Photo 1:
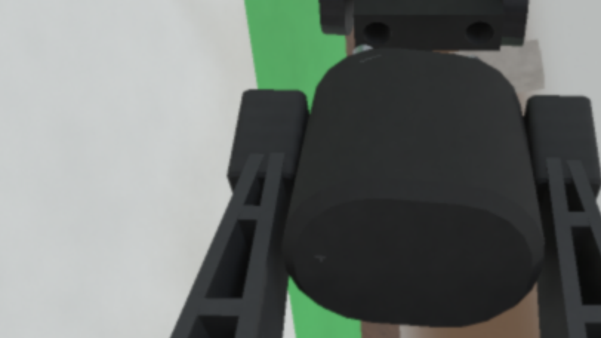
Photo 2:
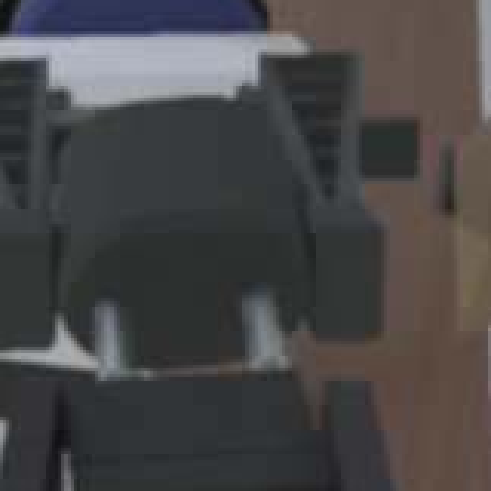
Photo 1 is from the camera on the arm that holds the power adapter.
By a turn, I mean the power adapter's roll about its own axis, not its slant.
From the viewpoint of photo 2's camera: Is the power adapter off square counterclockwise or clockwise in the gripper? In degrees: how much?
counterclockwise, 5 degrees
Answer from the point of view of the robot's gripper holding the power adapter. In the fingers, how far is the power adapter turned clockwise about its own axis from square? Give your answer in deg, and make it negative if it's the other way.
5
